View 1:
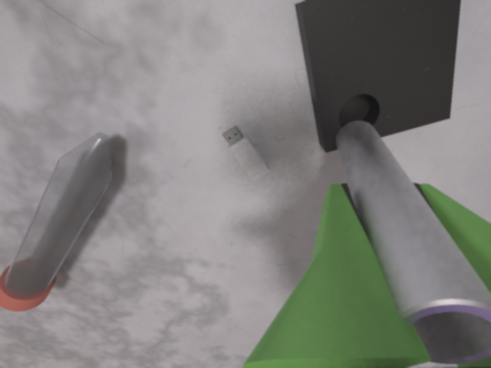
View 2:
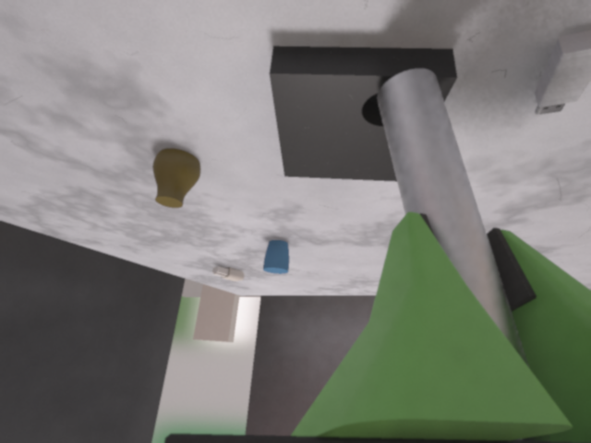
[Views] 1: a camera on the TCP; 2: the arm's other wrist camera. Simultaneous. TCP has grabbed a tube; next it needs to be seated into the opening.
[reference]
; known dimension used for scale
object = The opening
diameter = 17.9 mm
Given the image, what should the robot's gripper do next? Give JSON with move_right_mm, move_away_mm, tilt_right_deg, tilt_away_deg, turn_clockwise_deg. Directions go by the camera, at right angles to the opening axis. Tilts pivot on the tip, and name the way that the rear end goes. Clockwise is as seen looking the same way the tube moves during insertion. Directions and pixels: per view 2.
{"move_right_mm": -5.8, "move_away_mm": 9.3, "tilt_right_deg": -9, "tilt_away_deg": -7, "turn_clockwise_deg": 0}
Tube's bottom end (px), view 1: (355, 139)
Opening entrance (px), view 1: (359, 114)
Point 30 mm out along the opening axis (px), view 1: (392, 140)
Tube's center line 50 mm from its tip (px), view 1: (384, 199)
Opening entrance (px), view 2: (388, 109)
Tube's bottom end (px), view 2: (406, 90)
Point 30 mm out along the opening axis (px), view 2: (391, 187)
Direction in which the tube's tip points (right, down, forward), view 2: [-0.12, -0.94, 0.32]
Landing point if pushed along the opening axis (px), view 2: (405, 85)
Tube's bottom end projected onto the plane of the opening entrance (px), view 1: (354, 138)
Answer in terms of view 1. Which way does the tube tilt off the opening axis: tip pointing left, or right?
Right
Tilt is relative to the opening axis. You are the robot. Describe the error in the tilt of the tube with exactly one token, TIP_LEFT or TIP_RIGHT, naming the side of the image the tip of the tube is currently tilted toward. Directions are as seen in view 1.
TIP_RIGHT
